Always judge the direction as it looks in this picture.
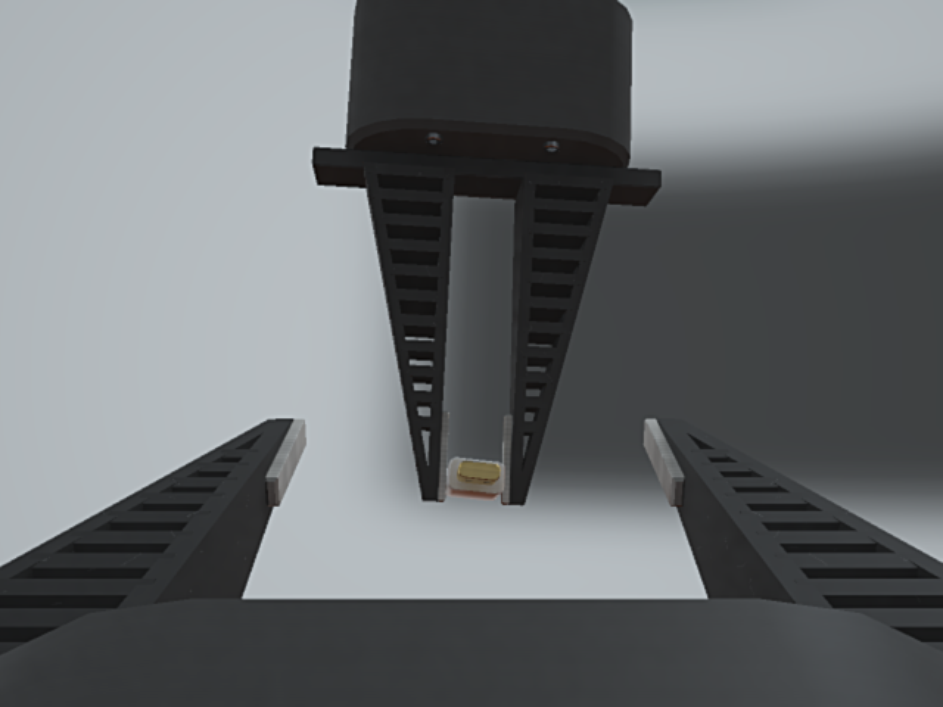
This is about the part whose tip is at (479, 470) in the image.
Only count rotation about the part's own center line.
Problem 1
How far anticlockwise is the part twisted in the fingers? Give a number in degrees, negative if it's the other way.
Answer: -4
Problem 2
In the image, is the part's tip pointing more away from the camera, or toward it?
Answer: Toward
